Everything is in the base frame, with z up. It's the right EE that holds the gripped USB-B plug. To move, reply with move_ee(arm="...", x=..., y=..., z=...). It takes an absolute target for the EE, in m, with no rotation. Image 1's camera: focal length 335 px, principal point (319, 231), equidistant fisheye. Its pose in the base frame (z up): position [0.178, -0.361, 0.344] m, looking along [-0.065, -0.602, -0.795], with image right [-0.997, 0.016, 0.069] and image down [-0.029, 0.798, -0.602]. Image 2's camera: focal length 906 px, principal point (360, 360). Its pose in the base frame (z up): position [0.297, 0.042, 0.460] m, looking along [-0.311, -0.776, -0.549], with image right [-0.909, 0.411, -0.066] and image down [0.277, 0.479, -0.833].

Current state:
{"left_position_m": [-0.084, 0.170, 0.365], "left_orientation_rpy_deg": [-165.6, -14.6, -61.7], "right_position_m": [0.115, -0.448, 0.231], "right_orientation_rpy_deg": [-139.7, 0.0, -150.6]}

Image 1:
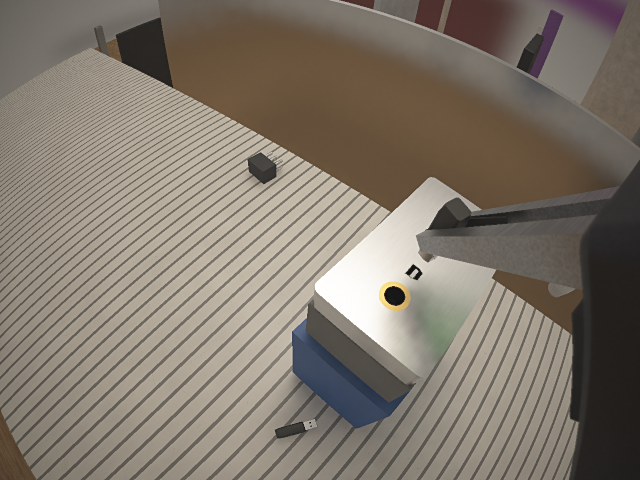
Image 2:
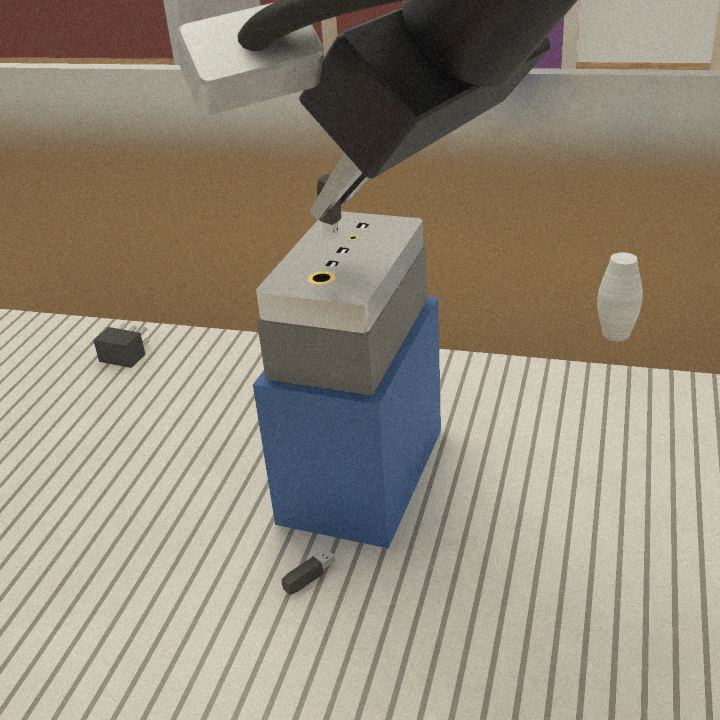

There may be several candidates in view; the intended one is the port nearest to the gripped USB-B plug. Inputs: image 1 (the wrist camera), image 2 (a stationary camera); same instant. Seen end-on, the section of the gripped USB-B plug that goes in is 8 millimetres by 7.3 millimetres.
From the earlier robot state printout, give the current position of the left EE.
[-0.084, 0.170, 0.365]
